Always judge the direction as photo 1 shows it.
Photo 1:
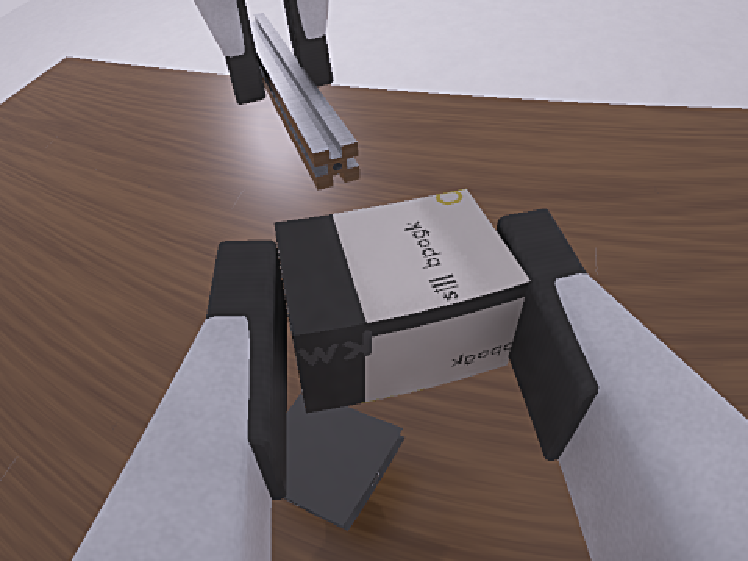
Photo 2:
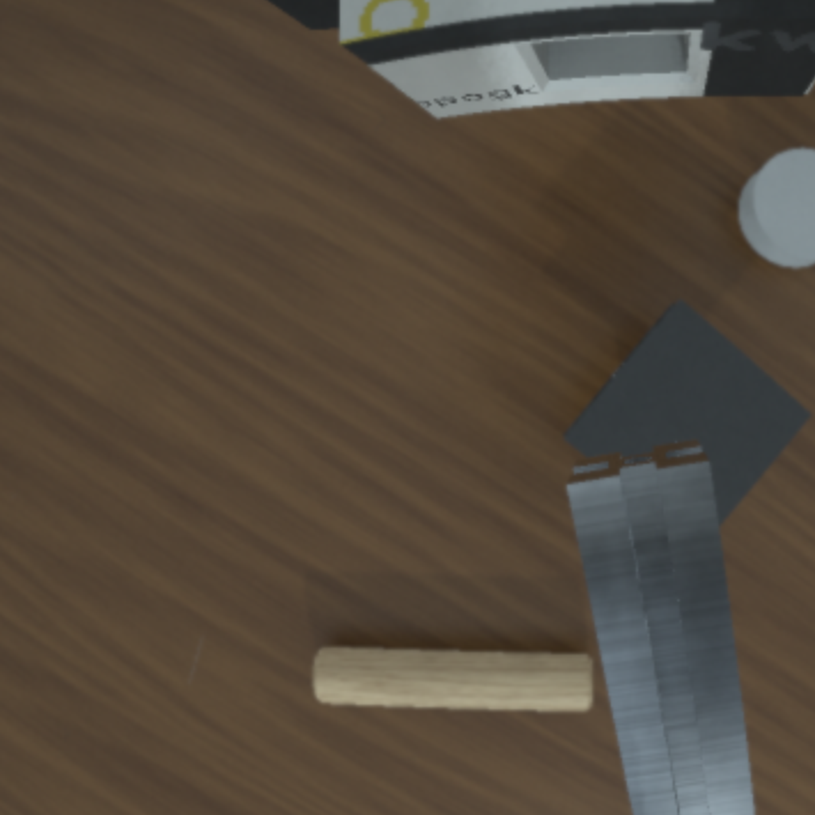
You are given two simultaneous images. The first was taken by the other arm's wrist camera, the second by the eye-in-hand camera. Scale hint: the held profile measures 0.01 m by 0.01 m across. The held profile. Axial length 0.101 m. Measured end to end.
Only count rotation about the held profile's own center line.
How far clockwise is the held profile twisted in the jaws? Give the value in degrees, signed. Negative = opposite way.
+4
